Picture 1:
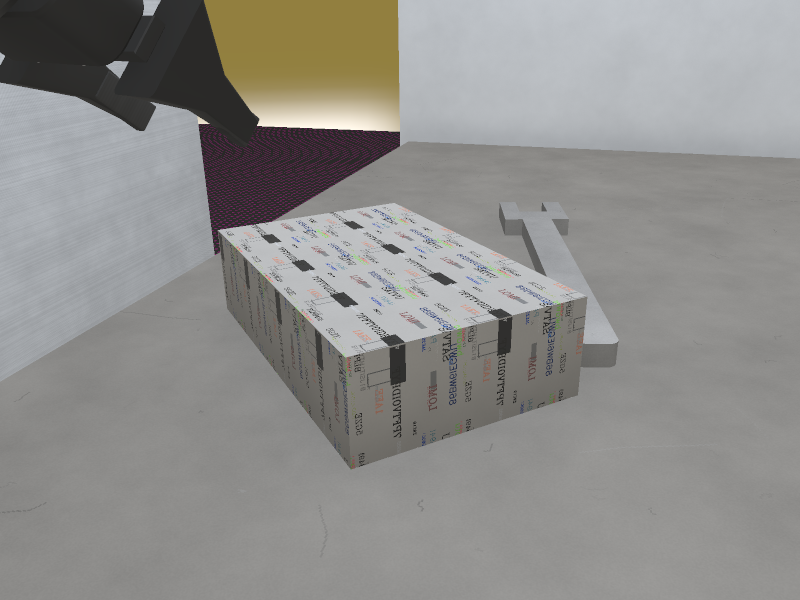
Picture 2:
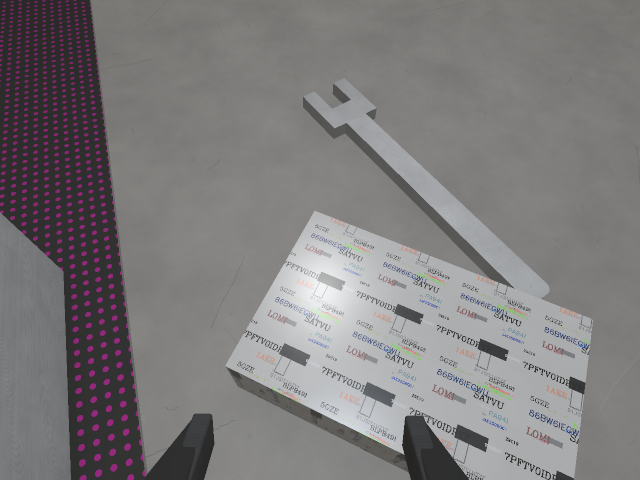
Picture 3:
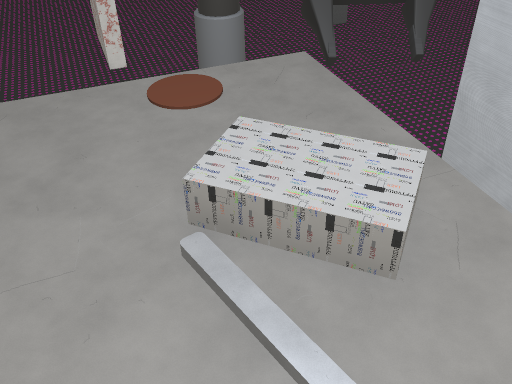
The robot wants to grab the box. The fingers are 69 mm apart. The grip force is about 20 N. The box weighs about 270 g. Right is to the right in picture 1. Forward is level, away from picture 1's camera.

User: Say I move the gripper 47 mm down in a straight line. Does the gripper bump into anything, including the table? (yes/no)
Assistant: no
